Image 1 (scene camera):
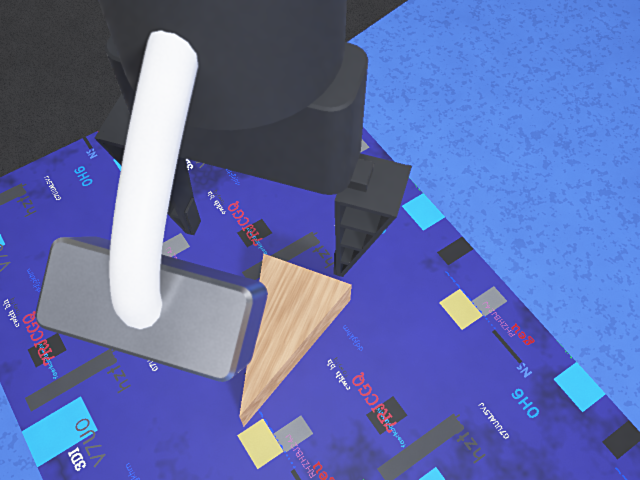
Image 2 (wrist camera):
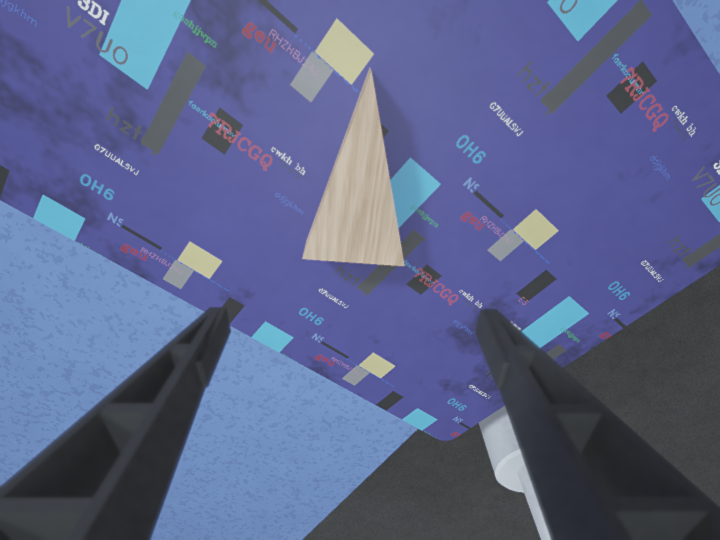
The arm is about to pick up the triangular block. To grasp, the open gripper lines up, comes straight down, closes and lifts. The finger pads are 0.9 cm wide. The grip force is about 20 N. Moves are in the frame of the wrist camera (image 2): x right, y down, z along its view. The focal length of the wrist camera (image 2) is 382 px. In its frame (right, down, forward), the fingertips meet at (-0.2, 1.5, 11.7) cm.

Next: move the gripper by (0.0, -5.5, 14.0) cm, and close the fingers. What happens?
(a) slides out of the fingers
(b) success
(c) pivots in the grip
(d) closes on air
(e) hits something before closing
b
